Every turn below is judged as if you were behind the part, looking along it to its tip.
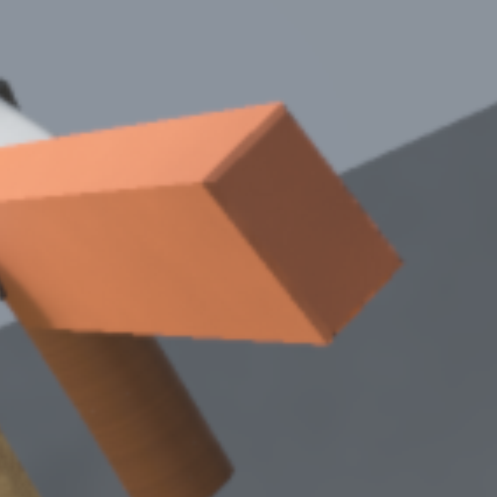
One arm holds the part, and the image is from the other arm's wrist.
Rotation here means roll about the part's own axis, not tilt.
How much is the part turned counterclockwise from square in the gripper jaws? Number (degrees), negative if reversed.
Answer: -11
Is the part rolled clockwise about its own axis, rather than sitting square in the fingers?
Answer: Yes
